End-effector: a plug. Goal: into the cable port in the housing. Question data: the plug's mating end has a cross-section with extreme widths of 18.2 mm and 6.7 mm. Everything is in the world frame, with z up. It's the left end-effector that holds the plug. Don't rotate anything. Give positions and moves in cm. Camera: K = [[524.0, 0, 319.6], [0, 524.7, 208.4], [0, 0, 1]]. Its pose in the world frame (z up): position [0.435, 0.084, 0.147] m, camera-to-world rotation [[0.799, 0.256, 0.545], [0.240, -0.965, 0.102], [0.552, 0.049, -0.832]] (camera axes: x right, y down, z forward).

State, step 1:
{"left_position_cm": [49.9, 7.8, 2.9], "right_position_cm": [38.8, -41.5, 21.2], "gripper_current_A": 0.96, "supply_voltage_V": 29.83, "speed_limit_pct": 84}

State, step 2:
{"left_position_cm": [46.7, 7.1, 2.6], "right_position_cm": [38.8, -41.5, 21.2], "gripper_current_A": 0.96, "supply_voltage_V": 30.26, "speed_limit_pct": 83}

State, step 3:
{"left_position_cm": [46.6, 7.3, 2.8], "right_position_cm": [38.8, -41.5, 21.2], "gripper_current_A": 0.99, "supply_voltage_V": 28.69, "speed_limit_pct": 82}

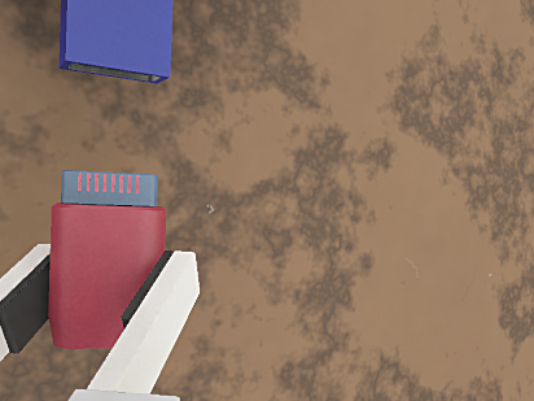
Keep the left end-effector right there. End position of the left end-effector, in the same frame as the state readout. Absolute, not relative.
[46.6, 7.3, 2.8]
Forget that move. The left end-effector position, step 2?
[46.7, 7.1, 2.6]
